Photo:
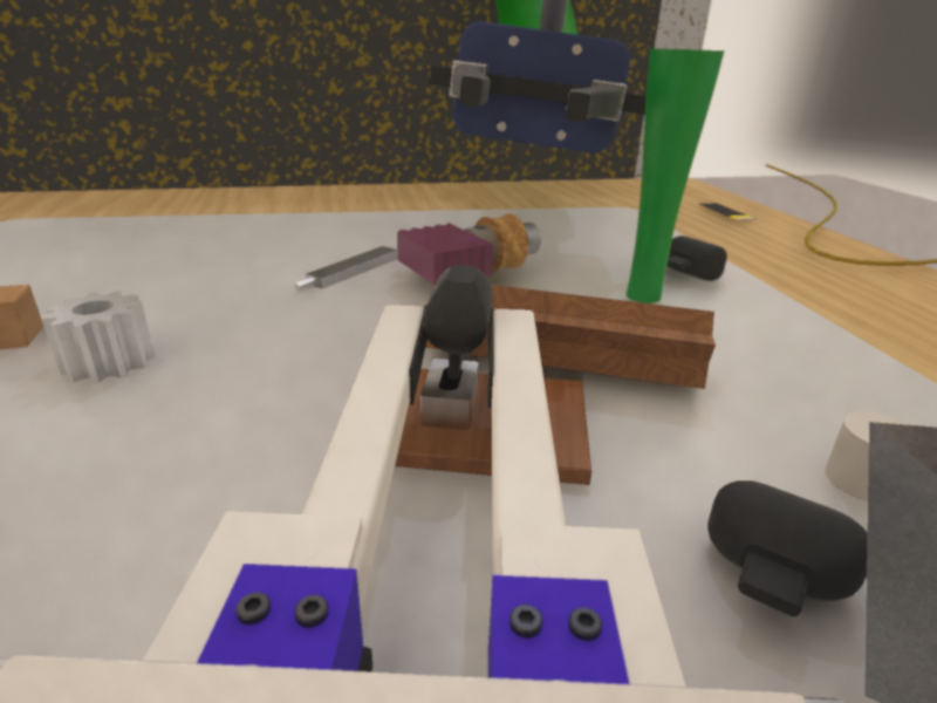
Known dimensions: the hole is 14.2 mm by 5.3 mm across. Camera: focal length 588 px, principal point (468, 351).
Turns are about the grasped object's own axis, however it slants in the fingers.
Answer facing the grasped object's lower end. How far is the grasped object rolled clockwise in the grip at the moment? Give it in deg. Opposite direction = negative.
-4.4
